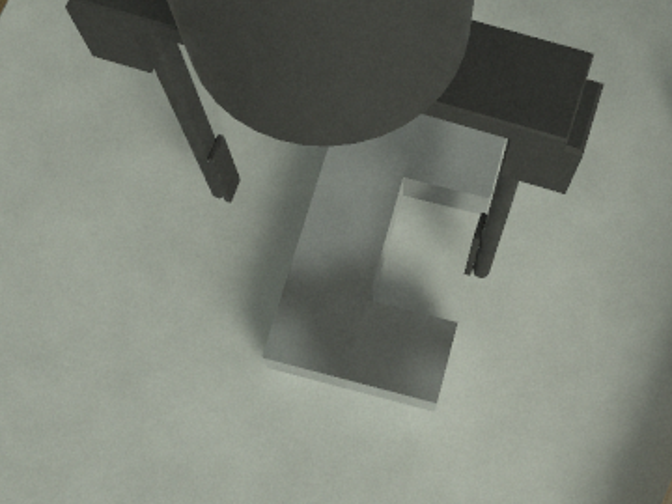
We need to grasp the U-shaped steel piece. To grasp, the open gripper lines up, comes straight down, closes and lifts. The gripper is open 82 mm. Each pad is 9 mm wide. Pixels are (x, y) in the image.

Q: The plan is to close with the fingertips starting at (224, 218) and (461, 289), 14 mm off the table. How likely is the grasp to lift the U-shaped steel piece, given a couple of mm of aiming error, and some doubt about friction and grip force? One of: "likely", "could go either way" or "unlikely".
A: could go either way
